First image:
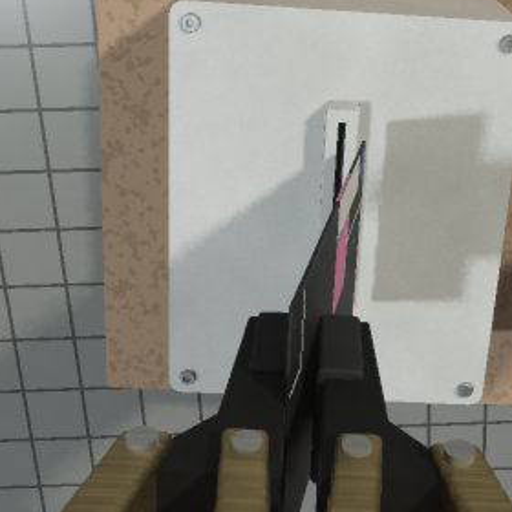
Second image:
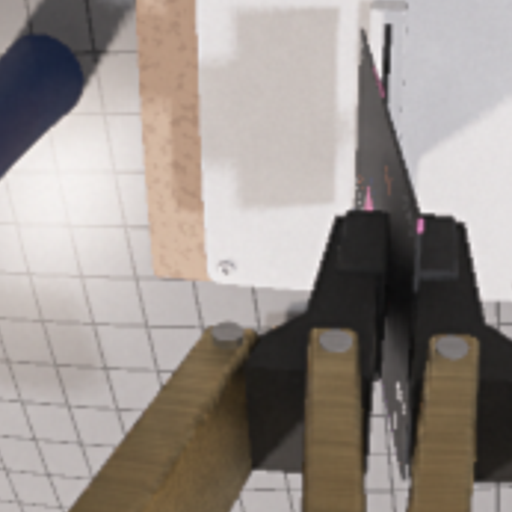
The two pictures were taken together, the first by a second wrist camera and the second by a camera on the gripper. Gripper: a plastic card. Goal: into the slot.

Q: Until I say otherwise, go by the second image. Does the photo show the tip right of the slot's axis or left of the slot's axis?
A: Left
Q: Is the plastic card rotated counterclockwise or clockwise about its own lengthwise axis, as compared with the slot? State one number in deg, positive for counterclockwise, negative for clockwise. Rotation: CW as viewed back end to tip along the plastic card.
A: 0
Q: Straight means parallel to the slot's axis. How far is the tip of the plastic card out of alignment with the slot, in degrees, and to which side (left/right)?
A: 9 degrees, left
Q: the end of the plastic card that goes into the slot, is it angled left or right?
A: left
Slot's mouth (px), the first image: (335, 220)
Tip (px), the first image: (356, 238)
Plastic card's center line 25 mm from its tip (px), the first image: (341, 283)
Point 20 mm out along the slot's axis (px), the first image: (335, 253)
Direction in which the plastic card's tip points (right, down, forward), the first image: [0.14, -0.30, 0.94]
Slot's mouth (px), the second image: (382, 130)
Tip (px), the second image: (358, 135)
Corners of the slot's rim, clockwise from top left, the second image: (383, 24), (392, 24), (382, 226), (374, 225)
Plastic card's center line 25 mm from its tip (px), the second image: (369, 184)
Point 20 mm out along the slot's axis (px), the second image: (378, 167)
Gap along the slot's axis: 7.1 mm
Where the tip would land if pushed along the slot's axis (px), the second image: (360, 122)
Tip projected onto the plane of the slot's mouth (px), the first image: (356, 227)
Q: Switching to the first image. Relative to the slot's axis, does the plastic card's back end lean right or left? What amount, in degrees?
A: 9° left
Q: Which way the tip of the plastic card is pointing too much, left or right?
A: It points too much to the right.
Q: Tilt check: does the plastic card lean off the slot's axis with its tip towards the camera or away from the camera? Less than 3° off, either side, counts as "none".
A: none
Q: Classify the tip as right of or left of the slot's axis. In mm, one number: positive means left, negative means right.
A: -5.5
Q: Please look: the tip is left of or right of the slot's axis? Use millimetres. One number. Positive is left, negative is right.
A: -5.5
